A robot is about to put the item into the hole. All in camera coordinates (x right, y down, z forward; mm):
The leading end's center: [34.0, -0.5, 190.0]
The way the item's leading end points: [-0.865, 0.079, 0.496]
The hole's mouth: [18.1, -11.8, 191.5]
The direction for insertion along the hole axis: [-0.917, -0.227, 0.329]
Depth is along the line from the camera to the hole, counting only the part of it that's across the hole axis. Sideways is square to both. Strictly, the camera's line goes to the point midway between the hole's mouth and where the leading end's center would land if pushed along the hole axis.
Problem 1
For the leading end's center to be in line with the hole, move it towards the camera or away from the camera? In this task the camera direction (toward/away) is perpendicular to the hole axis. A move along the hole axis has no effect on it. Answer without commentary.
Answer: towards

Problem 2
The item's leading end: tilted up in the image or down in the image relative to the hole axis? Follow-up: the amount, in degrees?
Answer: 17 degrees down

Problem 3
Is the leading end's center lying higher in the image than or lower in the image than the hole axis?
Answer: lower

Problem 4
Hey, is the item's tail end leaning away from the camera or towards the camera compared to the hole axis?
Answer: towards
